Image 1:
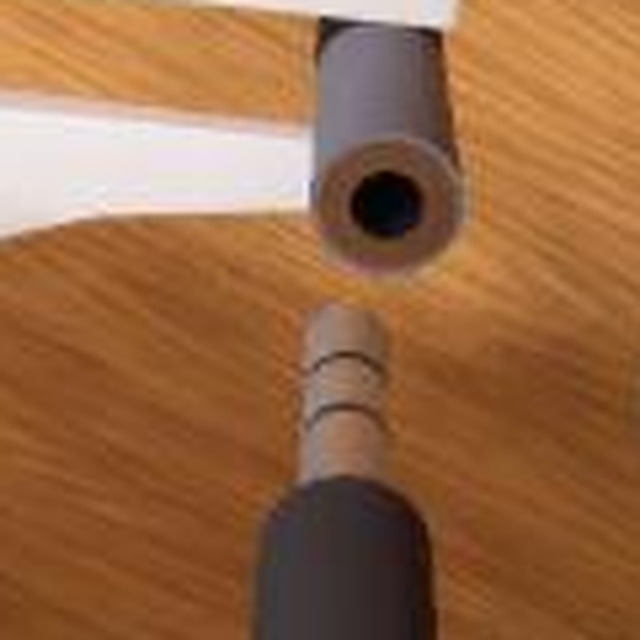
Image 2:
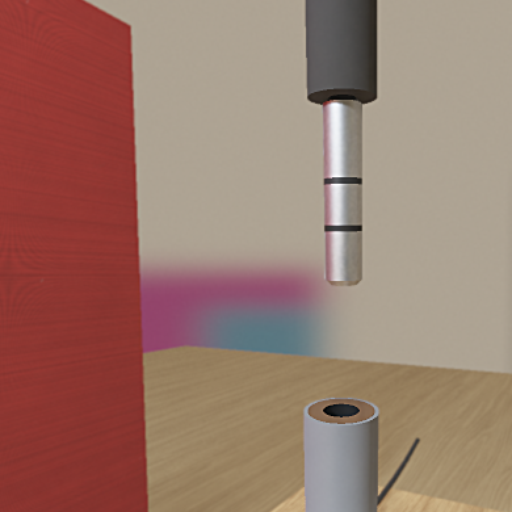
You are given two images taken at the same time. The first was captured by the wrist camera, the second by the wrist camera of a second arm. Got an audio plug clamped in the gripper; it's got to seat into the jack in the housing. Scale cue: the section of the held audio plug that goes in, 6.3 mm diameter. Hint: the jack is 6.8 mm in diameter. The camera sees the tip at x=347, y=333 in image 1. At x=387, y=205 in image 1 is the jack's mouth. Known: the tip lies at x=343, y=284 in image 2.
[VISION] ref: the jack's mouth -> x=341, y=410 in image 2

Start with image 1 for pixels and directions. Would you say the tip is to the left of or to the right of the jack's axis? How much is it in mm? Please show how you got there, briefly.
Tip at x=347, y=333, jack at x=387, y=205
Gap along the axis ≈ 24.1 mm
Pushed straight in, it lands at x=347, y=206
Its miss has a component of 40.2 px left
Scale that way ≈ 11.01 px/mm
Offset = 40.2 / 11.01 = 3.7 mm
Final answer: left, 3.7 mm
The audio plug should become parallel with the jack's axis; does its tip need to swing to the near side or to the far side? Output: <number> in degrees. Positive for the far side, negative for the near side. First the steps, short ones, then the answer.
If it were straight, the audio plug would be seen about 28° from end-on
It's seen about 27° from end-on
Its rear end leans 28 - 27 = 1° to the near side, so its tip points to the far side
Final answer: -1
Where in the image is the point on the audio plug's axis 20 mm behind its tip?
x=346, y=469
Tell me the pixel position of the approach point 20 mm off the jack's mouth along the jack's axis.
x=392, y=307
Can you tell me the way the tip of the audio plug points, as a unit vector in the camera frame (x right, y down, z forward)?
[0.02, -0.28, 0.96]
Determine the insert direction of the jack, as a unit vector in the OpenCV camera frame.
[0.01, -0.29, 0.96]
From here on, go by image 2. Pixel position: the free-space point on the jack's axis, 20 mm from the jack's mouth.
x=341, y=305
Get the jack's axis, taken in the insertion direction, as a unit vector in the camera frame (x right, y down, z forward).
[0.00, 0.98, 0.18]
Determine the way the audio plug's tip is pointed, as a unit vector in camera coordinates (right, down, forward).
[0.01, 0.98, 0.19]
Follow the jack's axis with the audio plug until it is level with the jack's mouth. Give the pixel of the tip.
x=343, y=417
